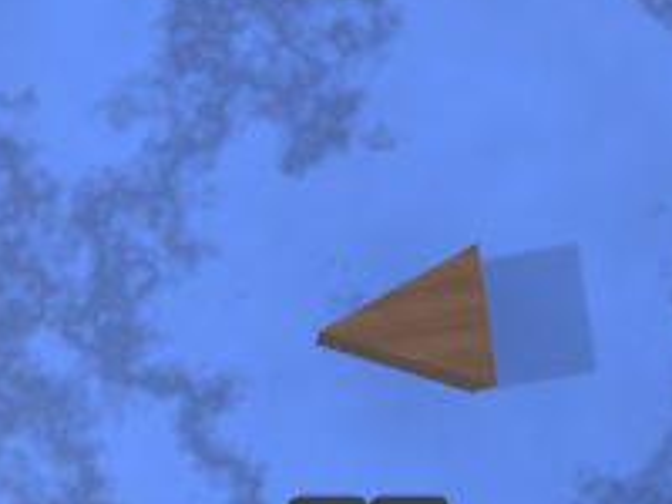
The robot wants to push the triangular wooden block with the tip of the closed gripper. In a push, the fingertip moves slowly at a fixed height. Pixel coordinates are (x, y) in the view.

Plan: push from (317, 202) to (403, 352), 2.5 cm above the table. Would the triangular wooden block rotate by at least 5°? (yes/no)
yes
